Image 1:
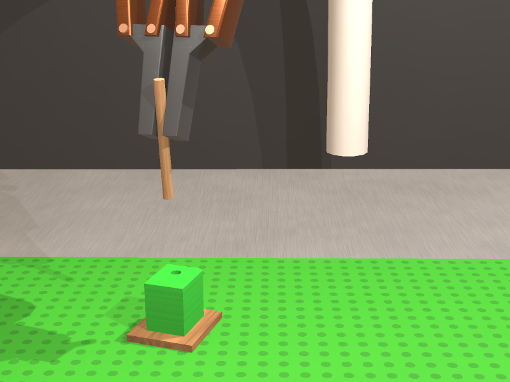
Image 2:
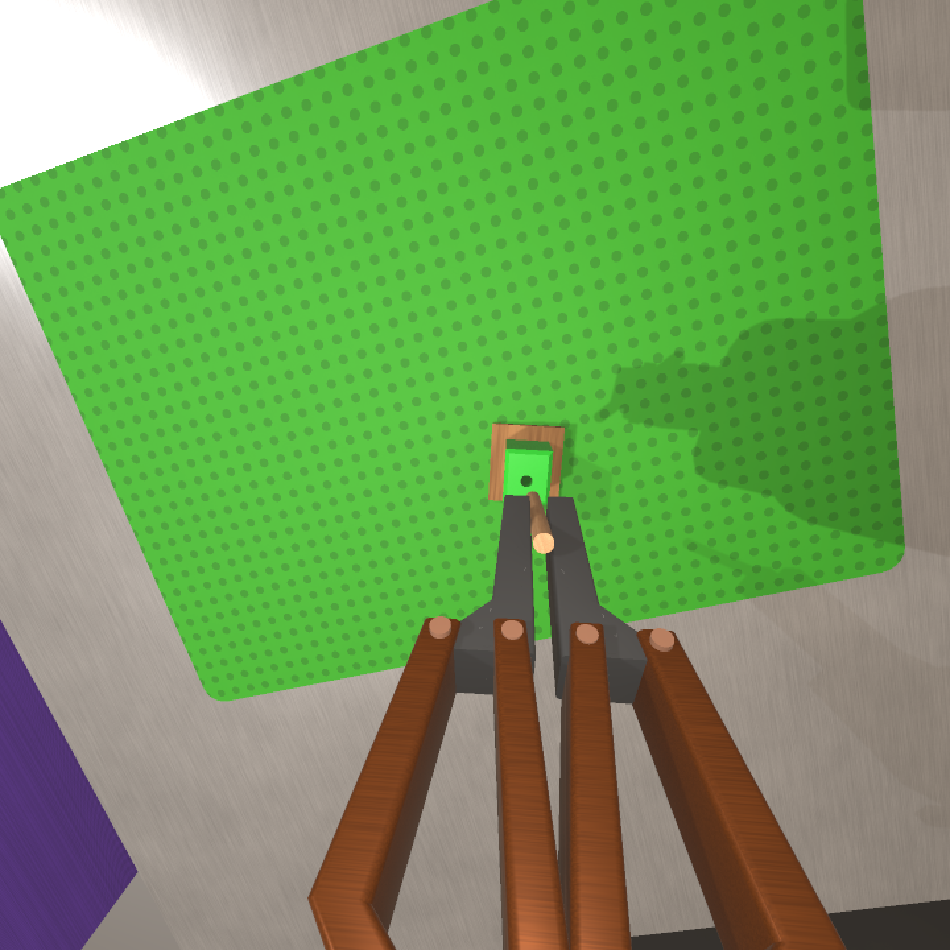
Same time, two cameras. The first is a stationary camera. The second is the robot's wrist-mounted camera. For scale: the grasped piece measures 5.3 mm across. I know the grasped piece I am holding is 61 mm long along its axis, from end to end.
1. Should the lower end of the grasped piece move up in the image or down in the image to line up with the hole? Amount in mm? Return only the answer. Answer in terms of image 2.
down, 4 mm
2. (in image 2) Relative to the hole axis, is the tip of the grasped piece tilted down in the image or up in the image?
down
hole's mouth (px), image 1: (175, 272)
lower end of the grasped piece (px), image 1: (168, 197)
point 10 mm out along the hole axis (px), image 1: (175, 254)
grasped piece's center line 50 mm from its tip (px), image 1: (160, 102)
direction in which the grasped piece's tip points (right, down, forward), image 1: [0.03, 0.93, 0.38]
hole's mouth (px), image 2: (526, 481)
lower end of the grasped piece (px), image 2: (532, 498)
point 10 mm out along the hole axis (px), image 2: (527, 486)
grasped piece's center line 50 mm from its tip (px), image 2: (540, 531)
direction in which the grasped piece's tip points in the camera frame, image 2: [0.08, -0.13, 0.99]
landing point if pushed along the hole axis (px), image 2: (528, 472)
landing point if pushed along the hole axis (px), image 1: (171, 275)
